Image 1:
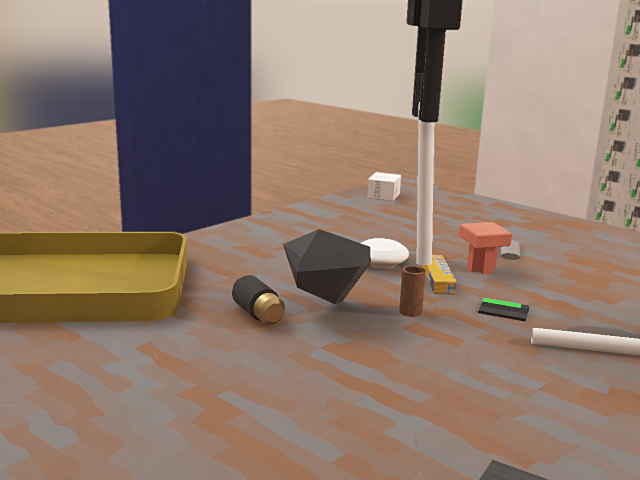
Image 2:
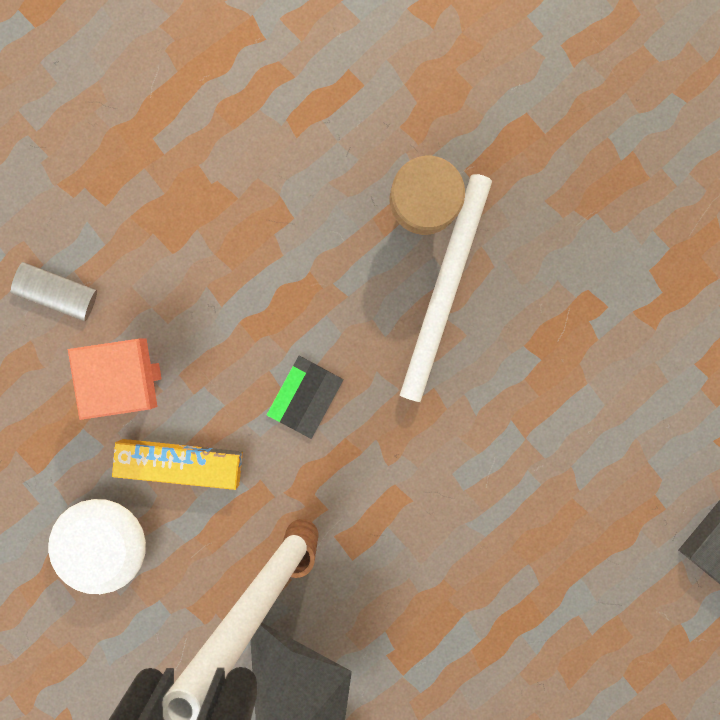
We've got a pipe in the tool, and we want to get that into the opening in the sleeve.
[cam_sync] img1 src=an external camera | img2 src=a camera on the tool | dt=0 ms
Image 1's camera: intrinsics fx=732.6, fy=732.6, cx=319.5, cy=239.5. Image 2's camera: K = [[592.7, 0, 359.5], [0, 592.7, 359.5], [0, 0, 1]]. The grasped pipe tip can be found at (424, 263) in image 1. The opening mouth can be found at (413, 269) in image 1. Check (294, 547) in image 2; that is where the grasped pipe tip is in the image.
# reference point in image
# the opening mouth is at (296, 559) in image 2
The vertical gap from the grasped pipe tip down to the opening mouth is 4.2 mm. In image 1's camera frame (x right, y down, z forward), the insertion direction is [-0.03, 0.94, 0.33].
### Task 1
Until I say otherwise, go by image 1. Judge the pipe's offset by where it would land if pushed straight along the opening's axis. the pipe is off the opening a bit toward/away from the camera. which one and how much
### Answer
away, 2 mm

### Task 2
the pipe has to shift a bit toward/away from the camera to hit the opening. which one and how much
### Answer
toward, 2 mm

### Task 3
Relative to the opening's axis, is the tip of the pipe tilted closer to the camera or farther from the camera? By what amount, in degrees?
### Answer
9 degrees closer

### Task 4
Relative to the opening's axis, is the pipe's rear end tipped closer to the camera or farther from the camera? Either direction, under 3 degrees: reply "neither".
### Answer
farther

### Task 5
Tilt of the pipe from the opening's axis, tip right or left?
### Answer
right

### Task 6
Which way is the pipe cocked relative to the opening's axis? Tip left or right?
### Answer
right

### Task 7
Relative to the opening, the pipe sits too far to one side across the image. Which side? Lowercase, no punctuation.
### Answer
right

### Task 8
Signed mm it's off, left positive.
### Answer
-6 mm
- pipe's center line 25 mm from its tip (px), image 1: (424, 226)
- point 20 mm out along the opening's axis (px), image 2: (291, 578)
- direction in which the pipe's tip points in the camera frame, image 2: [0.15, -0.05, 0.99]
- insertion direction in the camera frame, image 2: [-0.02, -0.04, 1.00]
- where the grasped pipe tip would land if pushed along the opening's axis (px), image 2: (295, 543)
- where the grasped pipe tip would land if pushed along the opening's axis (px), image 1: (423, 269)

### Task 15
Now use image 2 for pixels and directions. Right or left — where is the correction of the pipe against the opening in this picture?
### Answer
Right

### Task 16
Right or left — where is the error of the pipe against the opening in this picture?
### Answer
Left
